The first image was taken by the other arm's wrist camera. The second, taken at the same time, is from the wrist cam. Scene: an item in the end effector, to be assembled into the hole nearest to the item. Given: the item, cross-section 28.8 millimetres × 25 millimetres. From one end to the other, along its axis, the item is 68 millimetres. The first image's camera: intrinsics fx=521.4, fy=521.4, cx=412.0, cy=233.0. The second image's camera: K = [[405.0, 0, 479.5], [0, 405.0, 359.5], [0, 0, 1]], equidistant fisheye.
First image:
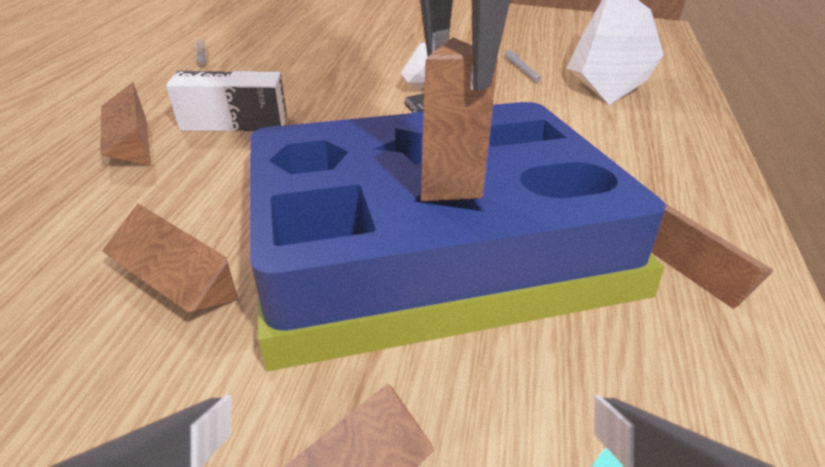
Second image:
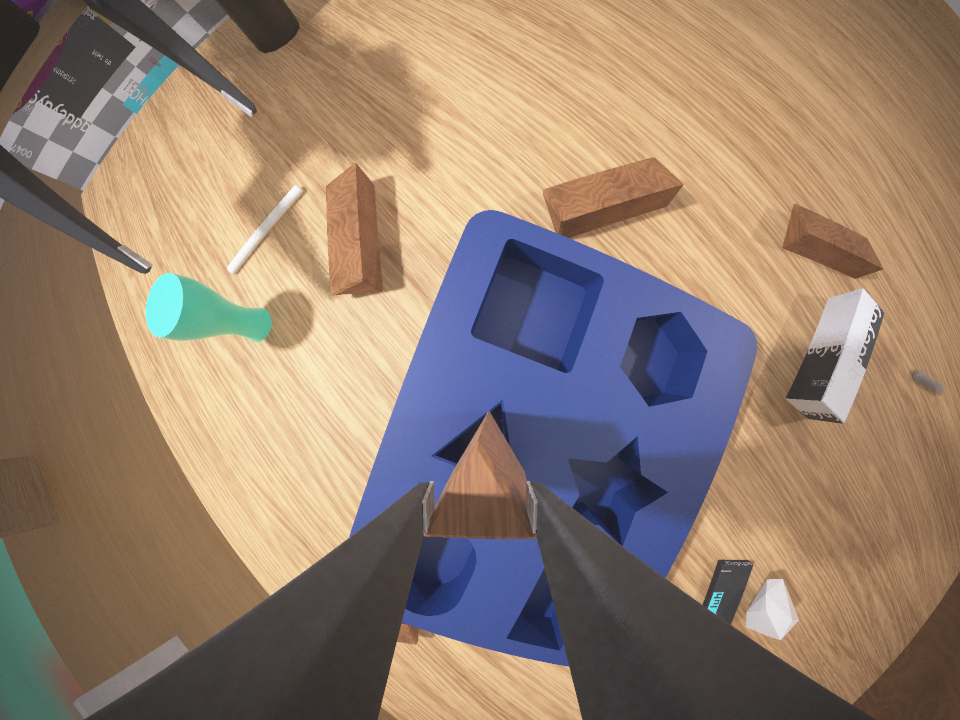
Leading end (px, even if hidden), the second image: (488, 451)
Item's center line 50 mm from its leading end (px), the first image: (455, 91)
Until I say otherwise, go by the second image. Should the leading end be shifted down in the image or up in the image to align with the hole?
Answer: Up
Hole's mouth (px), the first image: (450, 195)
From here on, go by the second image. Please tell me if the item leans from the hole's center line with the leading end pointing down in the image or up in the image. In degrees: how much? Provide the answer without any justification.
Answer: Down, 1°
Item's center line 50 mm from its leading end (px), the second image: (482, 487)
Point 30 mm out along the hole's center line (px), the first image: (453, 136)
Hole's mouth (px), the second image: (483, 449)
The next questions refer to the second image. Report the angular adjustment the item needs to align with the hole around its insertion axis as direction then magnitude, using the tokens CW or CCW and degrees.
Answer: CW 21
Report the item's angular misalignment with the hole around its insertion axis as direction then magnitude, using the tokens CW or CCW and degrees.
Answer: CCW 21
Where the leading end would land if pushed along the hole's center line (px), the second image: (488, 450)
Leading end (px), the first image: (449, 191)
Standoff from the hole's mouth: 0.7 mm
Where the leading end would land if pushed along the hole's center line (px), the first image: (449, 192)
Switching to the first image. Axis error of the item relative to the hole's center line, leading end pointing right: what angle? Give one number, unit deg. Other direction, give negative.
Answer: -1
